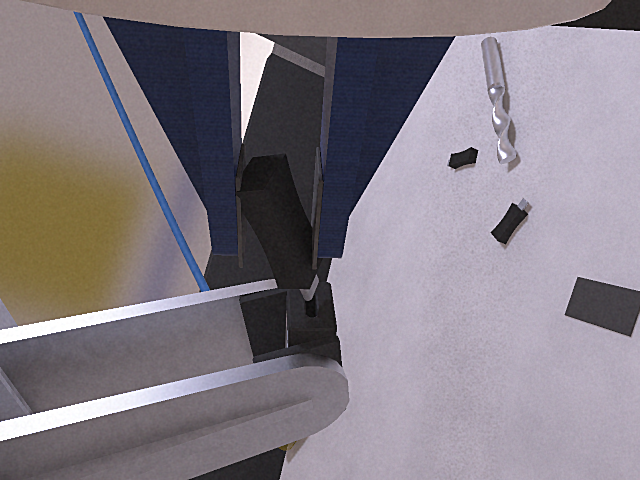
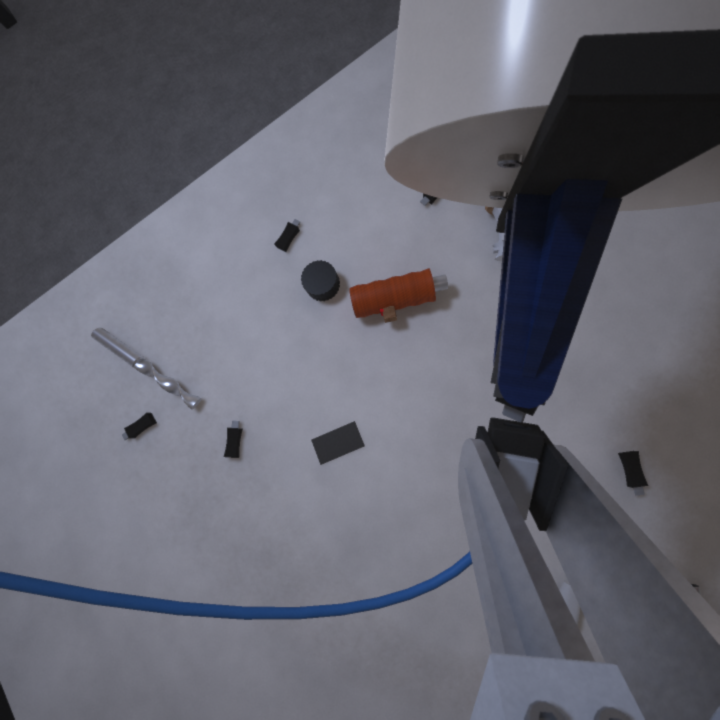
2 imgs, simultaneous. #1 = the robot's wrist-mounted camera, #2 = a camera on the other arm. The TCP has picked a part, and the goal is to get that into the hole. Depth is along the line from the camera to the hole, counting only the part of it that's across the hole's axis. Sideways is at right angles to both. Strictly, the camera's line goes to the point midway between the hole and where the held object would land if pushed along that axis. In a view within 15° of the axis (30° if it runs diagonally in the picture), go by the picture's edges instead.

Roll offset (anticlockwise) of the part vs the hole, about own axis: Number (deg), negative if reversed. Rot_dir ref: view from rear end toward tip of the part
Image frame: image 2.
-23

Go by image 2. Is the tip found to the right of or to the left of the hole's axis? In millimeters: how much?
left, 2 mm

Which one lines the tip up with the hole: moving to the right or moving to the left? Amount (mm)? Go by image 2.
right, 2 mm

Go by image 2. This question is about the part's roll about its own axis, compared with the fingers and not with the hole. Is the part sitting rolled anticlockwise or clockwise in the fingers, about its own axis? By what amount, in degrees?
clockwise, 20°

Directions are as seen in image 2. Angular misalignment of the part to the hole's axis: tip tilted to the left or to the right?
left

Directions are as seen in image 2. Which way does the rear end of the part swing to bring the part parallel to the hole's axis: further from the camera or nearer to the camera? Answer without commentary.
further

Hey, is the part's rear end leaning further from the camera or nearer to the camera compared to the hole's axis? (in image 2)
nearer

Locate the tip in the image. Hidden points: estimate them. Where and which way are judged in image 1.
(312, 290)

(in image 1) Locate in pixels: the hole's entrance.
(311, 303)

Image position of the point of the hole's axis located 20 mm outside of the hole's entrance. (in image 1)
(317, 226)

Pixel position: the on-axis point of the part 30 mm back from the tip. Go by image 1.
(258, 173)

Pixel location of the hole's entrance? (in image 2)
(516, 426)

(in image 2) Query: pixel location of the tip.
(512, 417)

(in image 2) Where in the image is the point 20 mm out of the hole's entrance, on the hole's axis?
(530, 361)

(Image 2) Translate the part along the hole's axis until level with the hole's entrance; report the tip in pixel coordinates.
(511, 425)

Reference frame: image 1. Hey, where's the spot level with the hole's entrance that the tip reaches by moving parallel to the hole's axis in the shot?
(311, 298)
